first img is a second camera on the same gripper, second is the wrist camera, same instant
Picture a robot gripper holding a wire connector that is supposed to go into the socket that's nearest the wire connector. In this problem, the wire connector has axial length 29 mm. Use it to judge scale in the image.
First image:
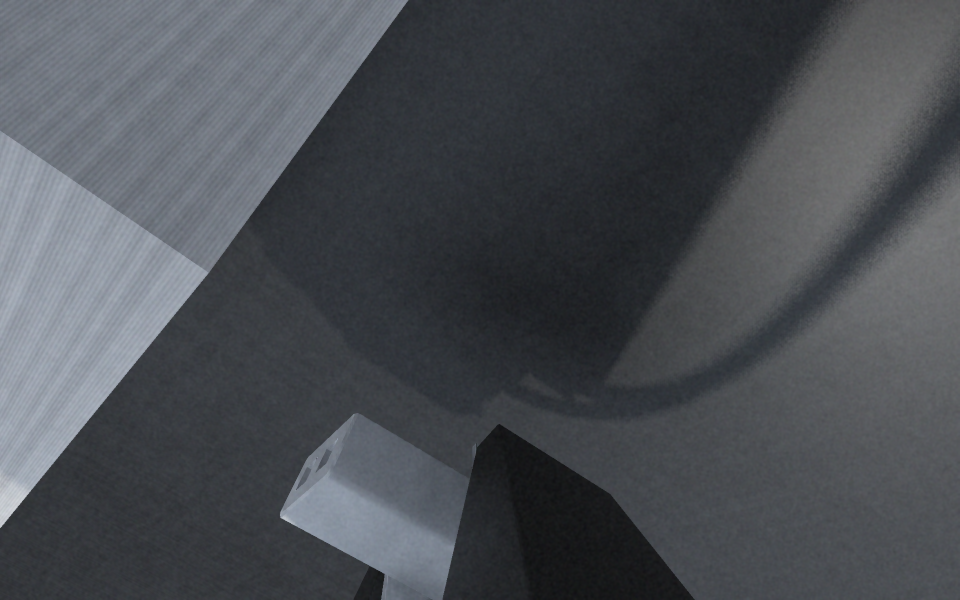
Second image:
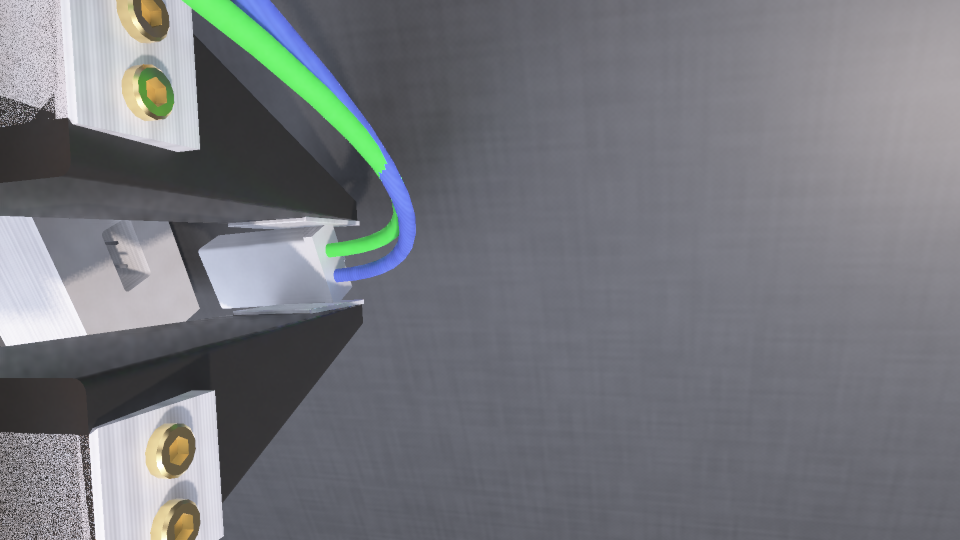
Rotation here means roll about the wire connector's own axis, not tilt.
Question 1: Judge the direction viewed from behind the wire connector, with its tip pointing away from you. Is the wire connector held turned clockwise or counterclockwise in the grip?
Counterclockwise
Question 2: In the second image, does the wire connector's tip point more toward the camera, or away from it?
Away
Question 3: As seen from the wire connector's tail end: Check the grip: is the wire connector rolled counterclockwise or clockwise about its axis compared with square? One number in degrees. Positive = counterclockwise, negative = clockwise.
25
